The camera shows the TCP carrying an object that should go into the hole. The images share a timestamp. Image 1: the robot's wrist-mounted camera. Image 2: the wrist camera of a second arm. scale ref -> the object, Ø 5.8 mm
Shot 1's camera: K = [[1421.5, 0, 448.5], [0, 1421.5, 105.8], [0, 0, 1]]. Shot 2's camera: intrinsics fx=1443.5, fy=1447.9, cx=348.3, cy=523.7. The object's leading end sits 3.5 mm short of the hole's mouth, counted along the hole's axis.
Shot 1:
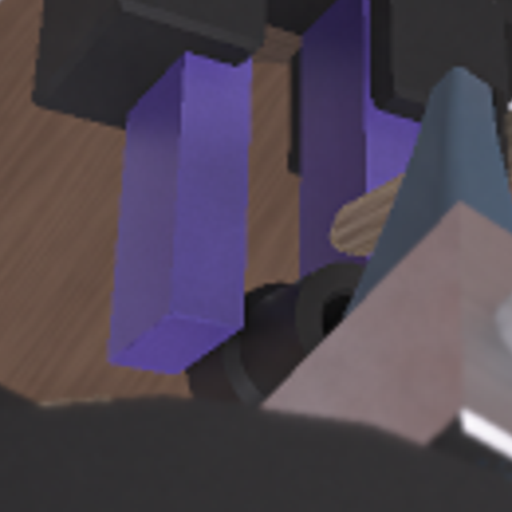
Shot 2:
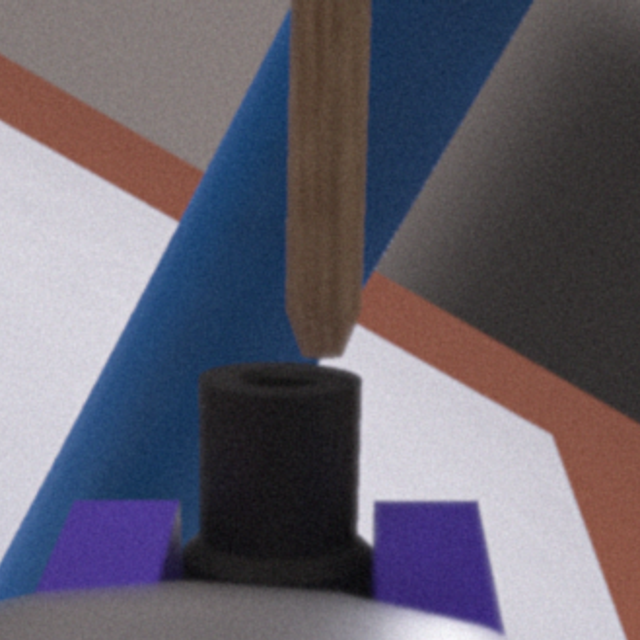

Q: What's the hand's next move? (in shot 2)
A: Shift the object 3 mm left and 8 mm to the far side. Then push it straight in.
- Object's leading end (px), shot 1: x=342, y=238
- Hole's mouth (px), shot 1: x=351, y=322
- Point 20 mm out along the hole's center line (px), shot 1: x=451, y=276
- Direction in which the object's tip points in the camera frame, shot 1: [-0.54, 0.33, 0.77]
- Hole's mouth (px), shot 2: x=280, y=377
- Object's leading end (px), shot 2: x=322, y=355
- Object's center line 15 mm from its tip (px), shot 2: x=327, y=155
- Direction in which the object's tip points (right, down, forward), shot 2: [-0.03, 0.96, 0.29]
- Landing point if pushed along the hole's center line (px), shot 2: x=321, y=399
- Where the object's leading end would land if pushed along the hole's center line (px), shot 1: x=327, y=246
